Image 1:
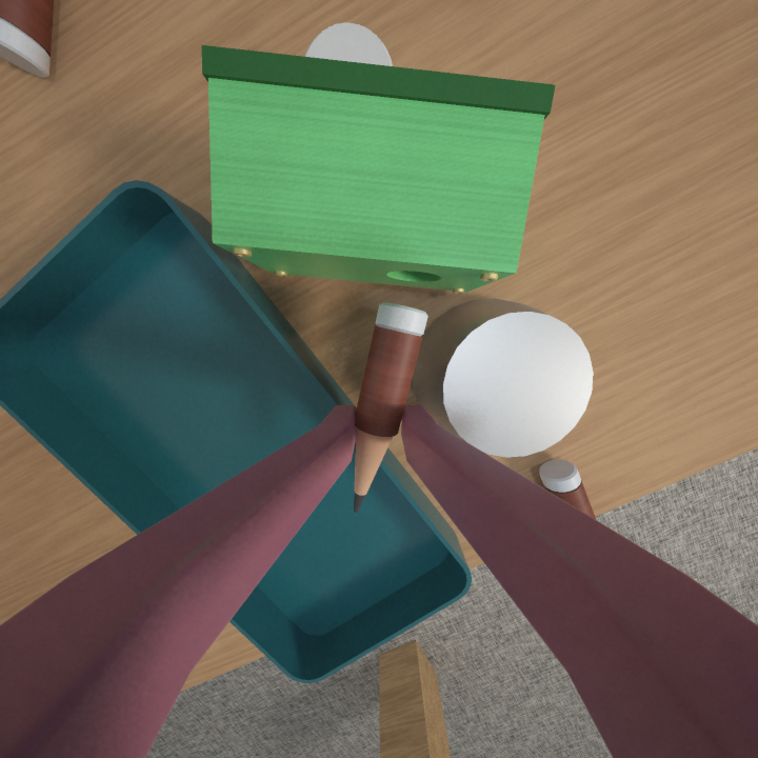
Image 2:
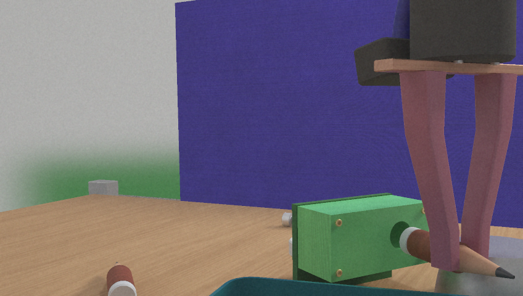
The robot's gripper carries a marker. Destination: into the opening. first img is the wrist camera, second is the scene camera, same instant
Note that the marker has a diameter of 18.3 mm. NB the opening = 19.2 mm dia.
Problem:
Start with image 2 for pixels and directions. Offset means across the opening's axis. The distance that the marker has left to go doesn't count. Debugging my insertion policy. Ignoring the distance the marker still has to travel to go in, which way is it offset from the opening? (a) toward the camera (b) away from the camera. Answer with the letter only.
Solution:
a
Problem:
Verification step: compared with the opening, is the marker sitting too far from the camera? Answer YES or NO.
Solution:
NO
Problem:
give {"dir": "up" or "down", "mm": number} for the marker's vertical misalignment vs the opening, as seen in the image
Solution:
{"dir": "down", "mm": 2}
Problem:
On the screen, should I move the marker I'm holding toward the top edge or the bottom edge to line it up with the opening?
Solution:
top
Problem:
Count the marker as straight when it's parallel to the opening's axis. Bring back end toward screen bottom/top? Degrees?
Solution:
Toward screen top, 2.7°
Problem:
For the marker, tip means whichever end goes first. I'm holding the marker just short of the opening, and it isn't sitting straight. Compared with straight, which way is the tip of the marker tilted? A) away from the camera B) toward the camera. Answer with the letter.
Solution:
A
